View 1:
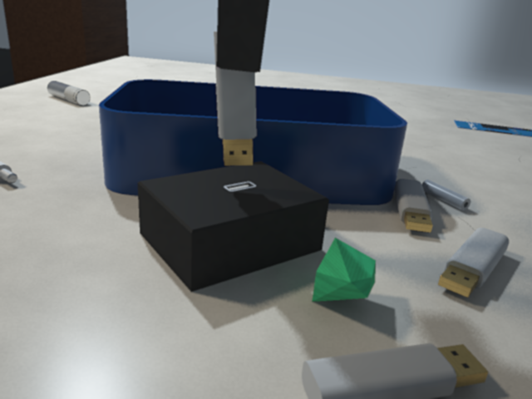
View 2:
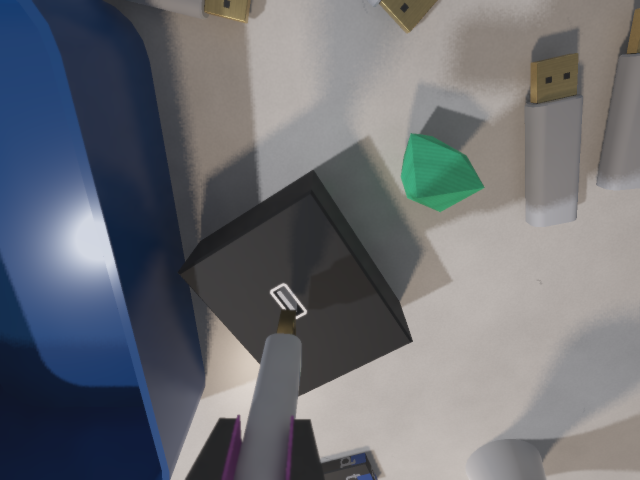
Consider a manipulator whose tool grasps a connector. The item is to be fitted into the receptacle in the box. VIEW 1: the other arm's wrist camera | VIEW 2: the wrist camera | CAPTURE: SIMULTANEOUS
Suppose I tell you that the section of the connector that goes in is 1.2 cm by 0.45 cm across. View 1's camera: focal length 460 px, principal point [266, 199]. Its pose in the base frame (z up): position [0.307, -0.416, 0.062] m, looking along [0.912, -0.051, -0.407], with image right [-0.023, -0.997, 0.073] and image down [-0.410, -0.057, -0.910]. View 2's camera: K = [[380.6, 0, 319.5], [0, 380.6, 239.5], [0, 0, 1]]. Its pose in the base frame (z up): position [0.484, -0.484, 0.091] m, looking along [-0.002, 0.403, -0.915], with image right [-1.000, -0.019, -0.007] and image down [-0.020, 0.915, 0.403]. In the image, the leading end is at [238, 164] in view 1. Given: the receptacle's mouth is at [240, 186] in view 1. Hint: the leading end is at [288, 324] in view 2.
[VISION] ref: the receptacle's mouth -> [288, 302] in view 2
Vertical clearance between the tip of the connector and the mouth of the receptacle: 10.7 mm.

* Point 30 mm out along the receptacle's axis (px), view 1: [243, 119]
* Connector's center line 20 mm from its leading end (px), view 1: [237, 117]
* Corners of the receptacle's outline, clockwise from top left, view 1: [225, 186], [248, 182], [254, 186], [230, 190]
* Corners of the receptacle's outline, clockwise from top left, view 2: [272, 291], [284, 285], [304, 311], [293, 318]
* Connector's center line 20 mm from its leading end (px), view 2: [280, 375]
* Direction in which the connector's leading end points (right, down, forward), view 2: [0.04, -0.48, 0.88]
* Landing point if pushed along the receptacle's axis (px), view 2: [291, 304]
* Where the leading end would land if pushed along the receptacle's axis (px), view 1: [237, 187]
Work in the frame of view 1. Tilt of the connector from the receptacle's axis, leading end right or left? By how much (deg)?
5° right
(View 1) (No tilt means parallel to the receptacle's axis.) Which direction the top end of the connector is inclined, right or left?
It is inclined to the left.
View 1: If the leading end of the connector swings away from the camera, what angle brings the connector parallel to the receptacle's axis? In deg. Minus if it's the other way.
2
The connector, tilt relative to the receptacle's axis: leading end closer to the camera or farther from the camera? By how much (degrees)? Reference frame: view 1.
2° closer
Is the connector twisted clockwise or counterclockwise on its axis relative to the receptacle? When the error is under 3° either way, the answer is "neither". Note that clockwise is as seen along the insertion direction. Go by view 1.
Clockwise
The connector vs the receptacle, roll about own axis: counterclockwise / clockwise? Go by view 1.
Clockwise
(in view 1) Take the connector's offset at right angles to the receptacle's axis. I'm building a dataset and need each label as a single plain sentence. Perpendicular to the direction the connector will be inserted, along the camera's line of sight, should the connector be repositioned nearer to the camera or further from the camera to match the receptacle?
It should be repositioned further from the camera.
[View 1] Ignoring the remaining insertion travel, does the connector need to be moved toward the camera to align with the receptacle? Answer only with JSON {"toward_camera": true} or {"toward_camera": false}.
{"toward_camera": false}
